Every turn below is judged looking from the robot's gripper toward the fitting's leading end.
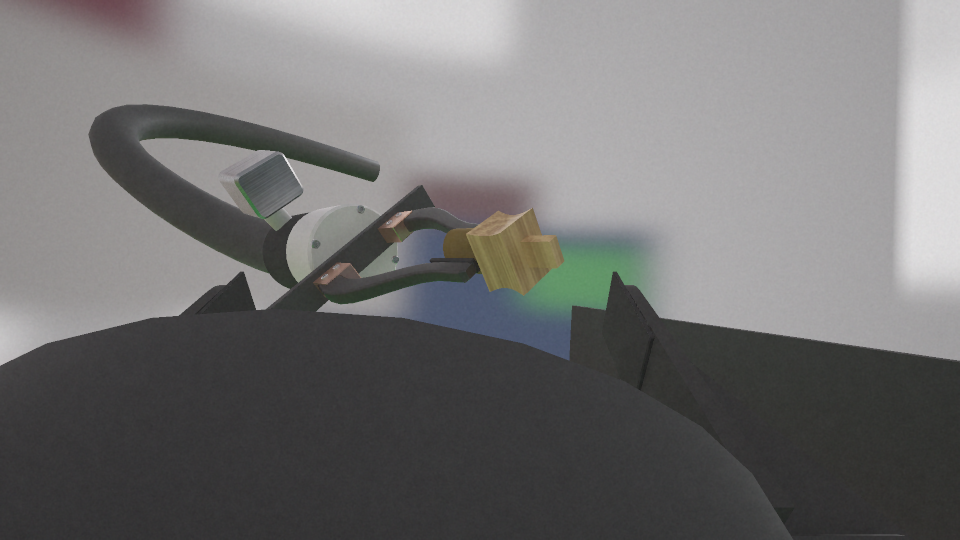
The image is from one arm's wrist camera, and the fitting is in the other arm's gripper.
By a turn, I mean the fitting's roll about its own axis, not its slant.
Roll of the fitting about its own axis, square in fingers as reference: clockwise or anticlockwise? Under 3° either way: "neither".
Anticlockwise
